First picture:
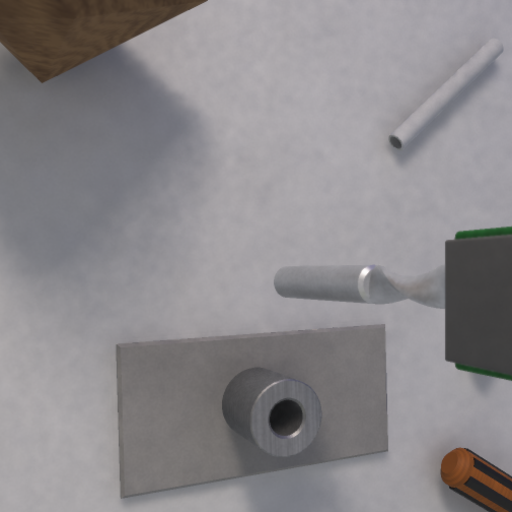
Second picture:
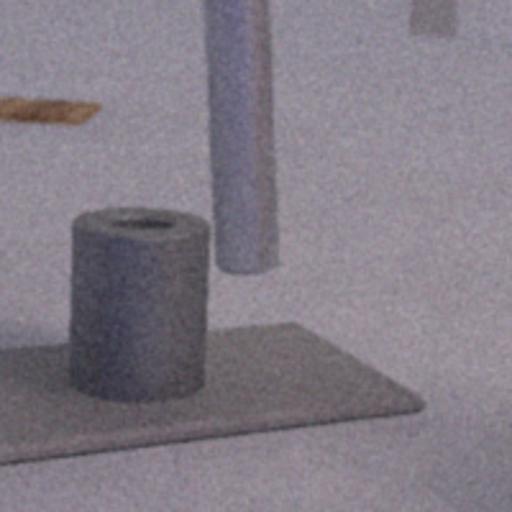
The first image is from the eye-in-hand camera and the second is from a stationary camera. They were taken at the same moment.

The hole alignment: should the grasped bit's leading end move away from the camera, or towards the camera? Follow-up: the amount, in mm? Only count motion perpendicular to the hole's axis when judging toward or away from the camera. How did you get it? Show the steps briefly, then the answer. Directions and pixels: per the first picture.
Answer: The first picture: leading end at (286,281), hole at (287,418)
The second picture: leading end at (247,268), hole at (142,221)
Let g be the gap along the axis, d the offset away from the first picture's camera, and s the offset downward in the first picture
s ≈ -36.0 mm
In the first picture it looks -17.0 mm out along the axis: 0.43 g + 0.88 d + 0.2 s = -17.0
In the second picture it looks -5.8 mm out along the axis: 0.98 g - 0.01 d + 0.22 s = -5.8
Solving: g = 2.0 mm, d = -12.1 mm
Final answer: Away, 12.1 mm
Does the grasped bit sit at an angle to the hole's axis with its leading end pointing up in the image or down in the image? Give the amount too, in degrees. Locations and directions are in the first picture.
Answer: Down, 1°
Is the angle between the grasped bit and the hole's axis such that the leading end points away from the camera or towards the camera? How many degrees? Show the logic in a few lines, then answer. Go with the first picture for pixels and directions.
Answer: Leading end at (286,281)
50 mm back along its center line: (398,285)
If it were straight, that would be at (379,284)
The difference has a component of 18.6 px away from the camera
At about 4.15 px/mm, that's 18.6 / 4.15 = 4.5 mm
Its back end leans asin(4.5 / 50) = 5° that way, so its leading end points towards the camera
Final answer: Towards, 5°
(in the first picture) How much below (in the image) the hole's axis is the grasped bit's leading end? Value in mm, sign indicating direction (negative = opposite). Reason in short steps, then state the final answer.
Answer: Leading end at (286,281), hole at (287,418)
Gap along the axis ≈ 1.9 mm
Pushed straight in, it lands at (283,281)
Its miss has a component of 130.9 px up in the image
Scale that way ≈ 3.64 px/mm
Offset = 130.9 / 3.64 = 36.0 mm
Final answer: -36.0
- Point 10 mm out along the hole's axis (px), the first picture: (302,425)
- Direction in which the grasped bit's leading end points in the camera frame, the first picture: [-0.53, 0.00, 0.85]
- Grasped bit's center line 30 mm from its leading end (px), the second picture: (238,45)
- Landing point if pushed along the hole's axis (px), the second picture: (246,281)
